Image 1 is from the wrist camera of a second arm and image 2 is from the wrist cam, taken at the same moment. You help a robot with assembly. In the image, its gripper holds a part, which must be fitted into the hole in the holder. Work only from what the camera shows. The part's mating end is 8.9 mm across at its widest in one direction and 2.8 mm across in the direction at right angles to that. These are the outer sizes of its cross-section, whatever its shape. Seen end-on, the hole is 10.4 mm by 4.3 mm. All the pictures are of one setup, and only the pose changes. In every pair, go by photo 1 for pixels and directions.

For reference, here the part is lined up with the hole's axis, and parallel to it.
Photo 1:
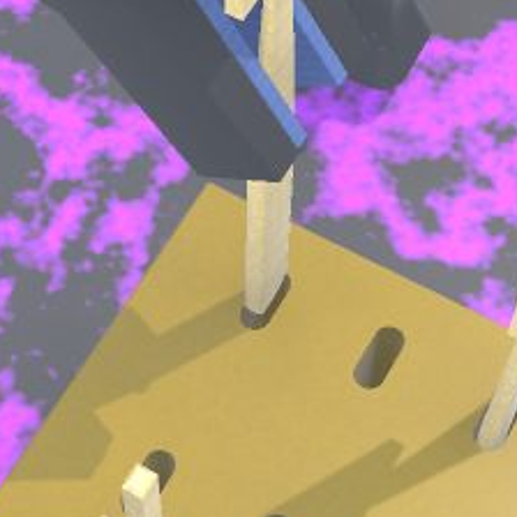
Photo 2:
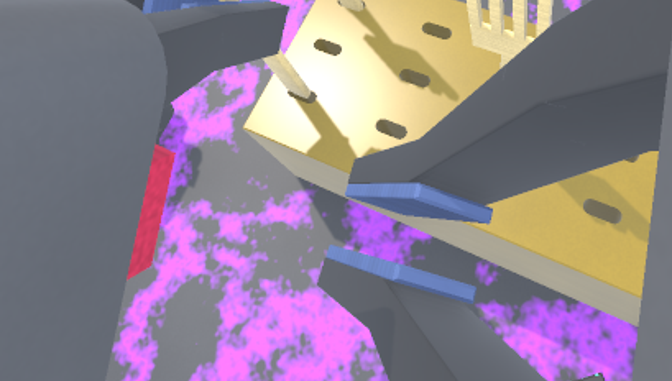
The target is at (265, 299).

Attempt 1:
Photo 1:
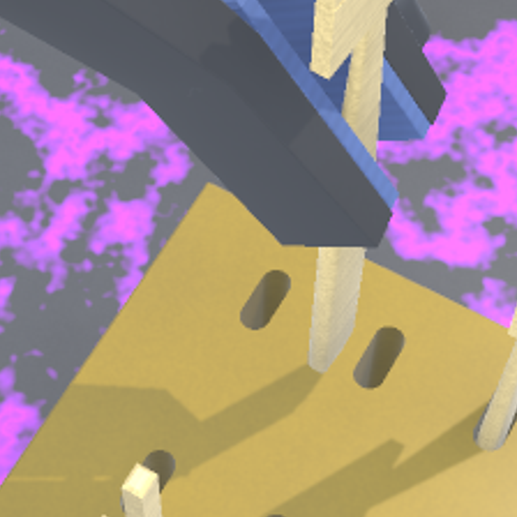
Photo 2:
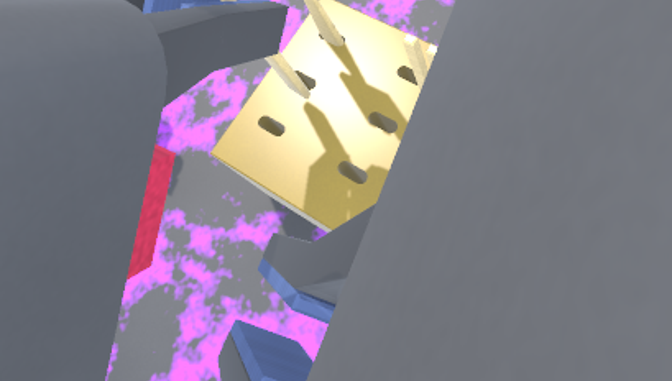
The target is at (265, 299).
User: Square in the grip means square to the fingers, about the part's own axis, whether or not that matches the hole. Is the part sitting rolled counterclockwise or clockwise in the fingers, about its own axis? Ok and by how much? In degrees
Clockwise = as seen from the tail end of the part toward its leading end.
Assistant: clockwise, 11 degrees
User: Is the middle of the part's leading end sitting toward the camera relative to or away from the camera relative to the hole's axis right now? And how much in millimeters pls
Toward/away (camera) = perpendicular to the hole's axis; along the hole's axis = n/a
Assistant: toward, 11 mm
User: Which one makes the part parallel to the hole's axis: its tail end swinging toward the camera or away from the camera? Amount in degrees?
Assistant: 0 degrees
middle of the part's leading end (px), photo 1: (329, 356)

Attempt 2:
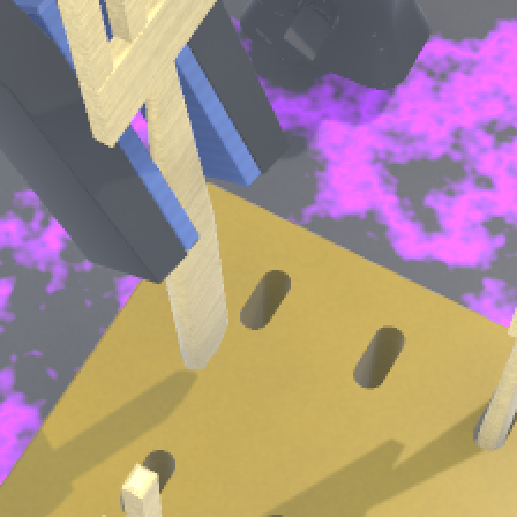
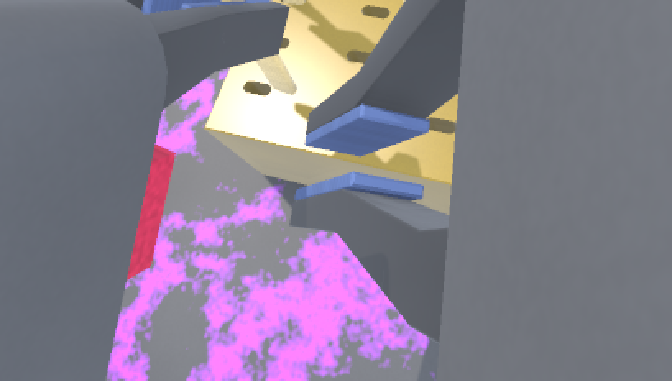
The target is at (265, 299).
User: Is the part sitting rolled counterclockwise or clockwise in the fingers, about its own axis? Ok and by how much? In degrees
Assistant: counterclockwise, 8 degrees
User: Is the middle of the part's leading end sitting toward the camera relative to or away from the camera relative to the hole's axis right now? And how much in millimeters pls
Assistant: toward, 12 mm
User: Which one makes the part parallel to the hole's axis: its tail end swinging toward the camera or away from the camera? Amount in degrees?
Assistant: away, 5 degrees
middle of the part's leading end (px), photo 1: (207, 351)

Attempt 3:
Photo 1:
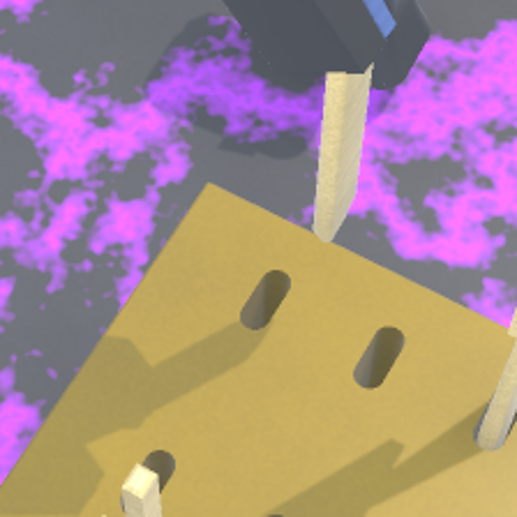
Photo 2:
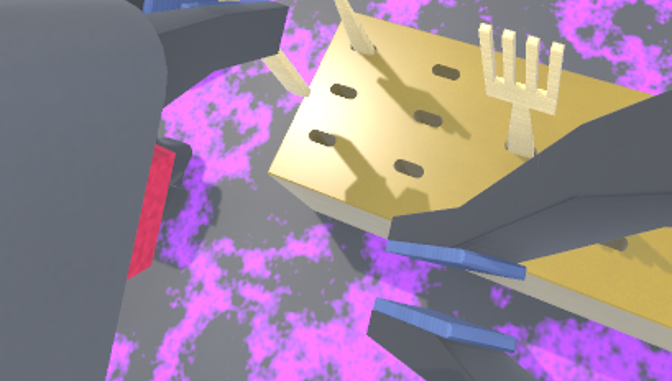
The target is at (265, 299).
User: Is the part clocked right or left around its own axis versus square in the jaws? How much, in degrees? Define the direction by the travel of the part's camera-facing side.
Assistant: right, 4 degrees
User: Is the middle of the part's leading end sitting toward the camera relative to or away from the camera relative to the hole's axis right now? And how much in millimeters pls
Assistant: away, 1 mm
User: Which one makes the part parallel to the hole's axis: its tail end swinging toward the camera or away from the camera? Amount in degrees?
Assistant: 0 degrees
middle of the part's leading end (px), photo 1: (332, 226)

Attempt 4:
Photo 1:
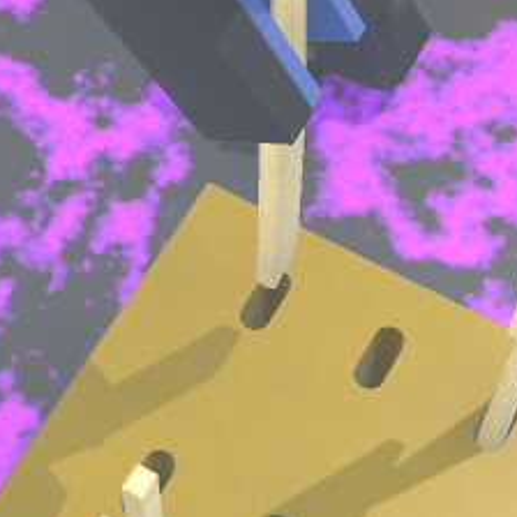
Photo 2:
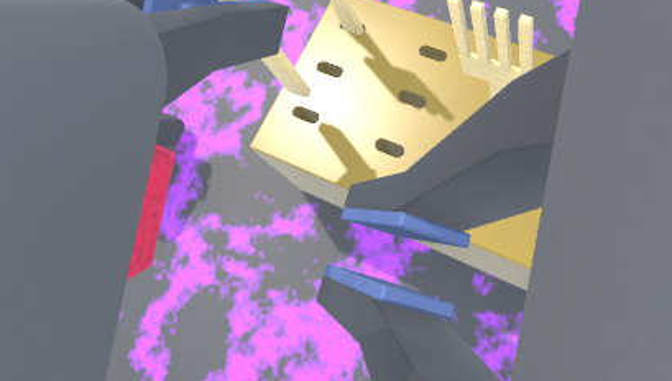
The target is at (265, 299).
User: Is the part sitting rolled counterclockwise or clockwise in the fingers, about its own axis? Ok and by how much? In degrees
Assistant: counterclockwise, 5 degrees
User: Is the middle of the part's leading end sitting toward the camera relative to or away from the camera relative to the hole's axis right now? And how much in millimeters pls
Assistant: toward, 3 mm
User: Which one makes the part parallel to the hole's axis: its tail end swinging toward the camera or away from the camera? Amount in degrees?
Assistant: away, 1 degree
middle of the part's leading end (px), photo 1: (277, 272)

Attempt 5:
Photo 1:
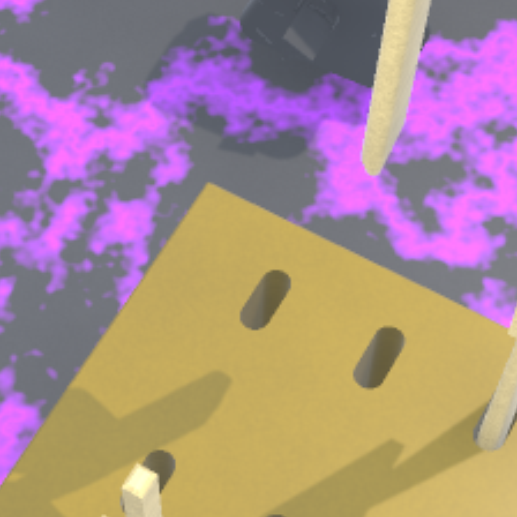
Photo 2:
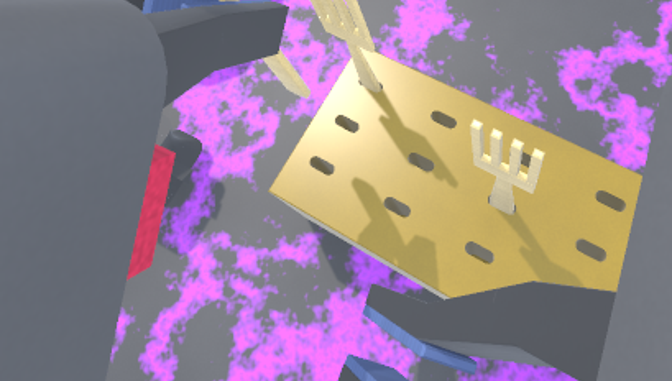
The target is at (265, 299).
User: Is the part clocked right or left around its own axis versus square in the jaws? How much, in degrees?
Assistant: 0 degrees
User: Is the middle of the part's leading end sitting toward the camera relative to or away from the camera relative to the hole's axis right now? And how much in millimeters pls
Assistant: toward, 1 mm
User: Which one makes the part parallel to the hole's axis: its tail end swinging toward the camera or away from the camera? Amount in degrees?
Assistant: toward, 2 degrees
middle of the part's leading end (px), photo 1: (379, 158)
